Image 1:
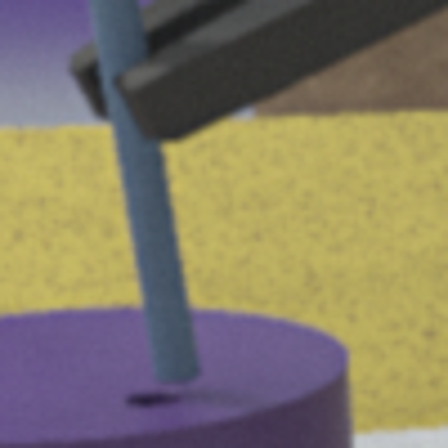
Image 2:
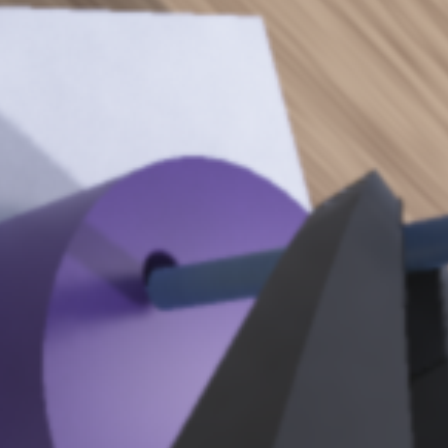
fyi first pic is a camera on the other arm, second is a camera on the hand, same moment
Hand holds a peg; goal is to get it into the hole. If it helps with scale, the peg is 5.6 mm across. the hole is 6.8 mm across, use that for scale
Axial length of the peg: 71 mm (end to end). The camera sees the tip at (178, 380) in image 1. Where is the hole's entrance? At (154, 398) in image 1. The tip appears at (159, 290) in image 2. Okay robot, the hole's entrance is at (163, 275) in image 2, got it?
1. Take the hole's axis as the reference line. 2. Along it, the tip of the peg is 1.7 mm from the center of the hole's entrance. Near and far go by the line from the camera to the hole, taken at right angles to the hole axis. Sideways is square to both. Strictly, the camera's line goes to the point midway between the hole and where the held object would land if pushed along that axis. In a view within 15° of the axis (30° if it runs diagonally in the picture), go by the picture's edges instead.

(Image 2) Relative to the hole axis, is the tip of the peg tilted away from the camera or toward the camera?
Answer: toward

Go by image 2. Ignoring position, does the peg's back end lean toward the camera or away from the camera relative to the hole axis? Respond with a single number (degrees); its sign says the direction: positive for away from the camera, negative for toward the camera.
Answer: 4

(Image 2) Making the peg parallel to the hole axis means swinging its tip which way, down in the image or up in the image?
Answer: down
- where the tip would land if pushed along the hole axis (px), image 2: (150, 293)
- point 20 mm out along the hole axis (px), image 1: (138, 243)
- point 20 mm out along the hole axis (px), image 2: (270, 243)
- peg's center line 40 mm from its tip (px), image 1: (124, 61)

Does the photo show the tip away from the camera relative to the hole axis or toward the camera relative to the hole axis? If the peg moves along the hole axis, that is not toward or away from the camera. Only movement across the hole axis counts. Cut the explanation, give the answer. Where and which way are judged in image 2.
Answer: toward

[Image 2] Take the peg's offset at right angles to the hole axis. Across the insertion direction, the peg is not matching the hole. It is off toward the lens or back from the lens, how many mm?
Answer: Toward the lens, 3.2 mm.
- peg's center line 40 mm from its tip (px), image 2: (419, 245)
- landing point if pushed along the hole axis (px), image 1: (180, 392)

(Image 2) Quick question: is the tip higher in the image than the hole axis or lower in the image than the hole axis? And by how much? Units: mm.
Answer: lower, 1.8 mm

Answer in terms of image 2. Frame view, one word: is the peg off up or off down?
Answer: down
